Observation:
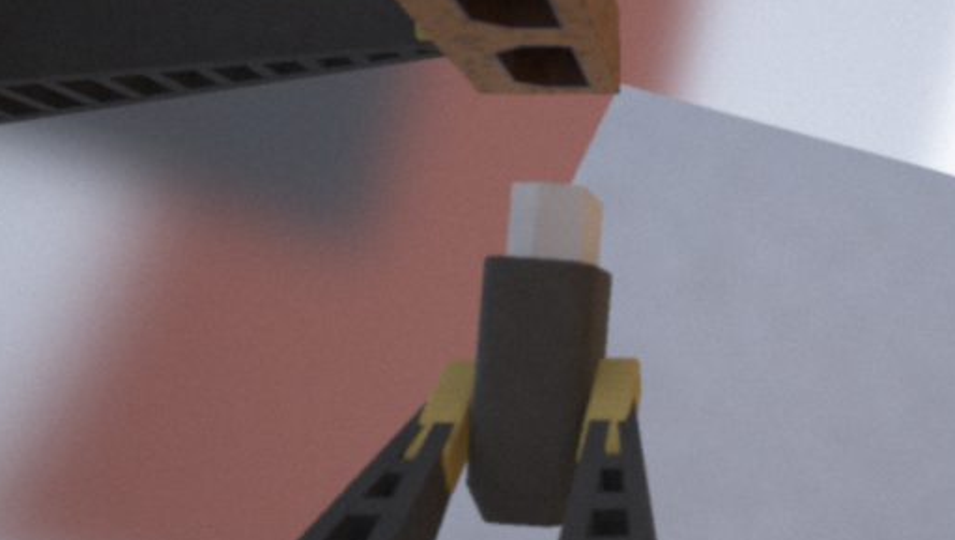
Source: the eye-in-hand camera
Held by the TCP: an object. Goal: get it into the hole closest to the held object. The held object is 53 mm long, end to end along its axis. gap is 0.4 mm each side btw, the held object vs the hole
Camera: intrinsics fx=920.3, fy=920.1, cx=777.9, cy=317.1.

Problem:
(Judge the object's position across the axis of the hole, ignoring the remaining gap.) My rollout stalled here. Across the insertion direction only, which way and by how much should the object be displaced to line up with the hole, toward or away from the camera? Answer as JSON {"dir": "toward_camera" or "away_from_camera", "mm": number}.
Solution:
{"dir": "away_from_camera", "mm": 4}
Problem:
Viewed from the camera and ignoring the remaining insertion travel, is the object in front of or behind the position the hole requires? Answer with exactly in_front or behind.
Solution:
in_front
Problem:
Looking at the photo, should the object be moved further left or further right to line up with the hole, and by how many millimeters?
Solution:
Further left, 2 mm
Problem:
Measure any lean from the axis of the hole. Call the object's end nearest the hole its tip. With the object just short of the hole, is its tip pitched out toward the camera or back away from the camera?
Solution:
Out toward the camera
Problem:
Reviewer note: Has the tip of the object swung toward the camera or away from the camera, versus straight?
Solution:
The tip has swung 4° toward the camera.
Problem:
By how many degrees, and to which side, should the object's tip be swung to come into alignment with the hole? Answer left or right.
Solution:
5 degrees, left
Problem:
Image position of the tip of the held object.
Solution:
(558, 191)
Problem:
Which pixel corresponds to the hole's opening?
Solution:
(543, 67)
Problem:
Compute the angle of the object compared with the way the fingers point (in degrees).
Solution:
61°
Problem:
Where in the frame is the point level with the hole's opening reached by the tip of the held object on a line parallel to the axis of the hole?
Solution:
(558, 60)
